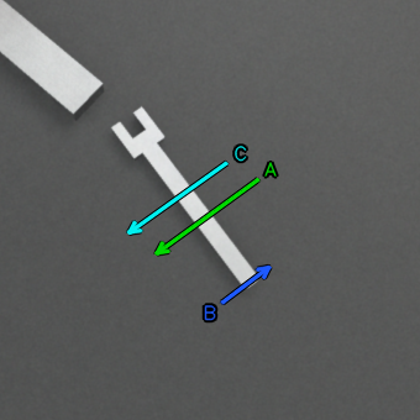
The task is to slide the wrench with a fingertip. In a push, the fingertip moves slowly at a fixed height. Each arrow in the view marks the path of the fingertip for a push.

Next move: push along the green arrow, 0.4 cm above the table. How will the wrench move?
It slides, and turns clockwise by about 40° (seen from above).

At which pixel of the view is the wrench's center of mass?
[181, 191]

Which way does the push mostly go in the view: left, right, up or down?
left

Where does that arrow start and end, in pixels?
From [257, 180] to [157, 252]
